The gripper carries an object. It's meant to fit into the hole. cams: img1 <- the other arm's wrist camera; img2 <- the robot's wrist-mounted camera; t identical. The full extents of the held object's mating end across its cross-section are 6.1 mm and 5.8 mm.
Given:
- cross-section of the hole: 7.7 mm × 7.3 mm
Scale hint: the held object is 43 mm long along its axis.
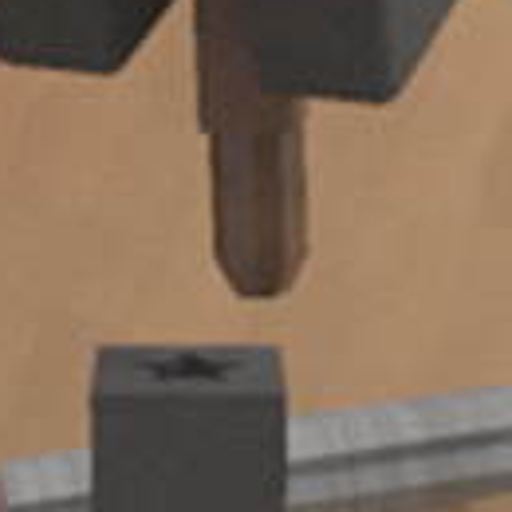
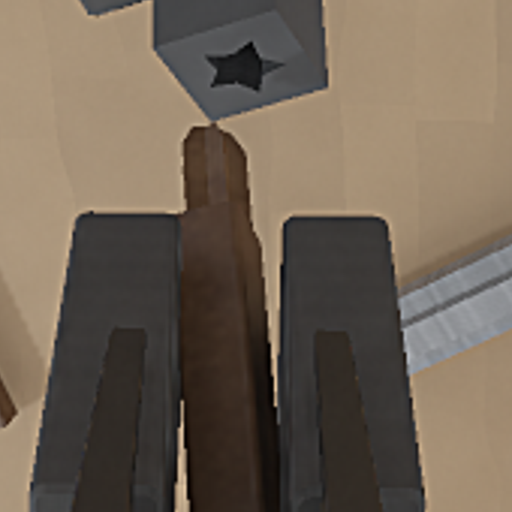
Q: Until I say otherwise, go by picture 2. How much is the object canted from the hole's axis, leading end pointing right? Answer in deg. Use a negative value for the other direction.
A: -2
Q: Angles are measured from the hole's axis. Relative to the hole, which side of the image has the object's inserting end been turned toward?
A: Left
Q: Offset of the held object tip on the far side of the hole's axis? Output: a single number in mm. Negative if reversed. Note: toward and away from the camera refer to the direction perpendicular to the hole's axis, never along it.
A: 4
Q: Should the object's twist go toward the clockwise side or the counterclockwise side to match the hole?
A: counterclockwise
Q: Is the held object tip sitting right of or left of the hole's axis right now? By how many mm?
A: 3 mm left
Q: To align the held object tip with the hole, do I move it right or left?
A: right
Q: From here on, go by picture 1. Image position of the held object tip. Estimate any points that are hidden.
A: (260, 294)
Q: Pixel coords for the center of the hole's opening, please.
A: (188, 368)
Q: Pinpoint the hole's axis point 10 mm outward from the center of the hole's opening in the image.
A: (188, 211)
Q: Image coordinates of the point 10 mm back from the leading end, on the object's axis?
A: (255, 137)
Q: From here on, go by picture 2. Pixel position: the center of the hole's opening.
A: (242, 68)
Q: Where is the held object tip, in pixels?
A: (209, 133)
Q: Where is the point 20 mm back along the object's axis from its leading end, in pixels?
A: (223, 318)
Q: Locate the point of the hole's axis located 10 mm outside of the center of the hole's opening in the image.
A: (245, 157)
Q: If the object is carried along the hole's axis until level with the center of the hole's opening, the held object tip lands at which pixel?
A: (208, 97)
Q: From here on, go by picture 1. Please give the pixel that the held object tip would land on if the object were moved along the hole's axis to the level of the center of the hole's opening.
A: (259, 358)
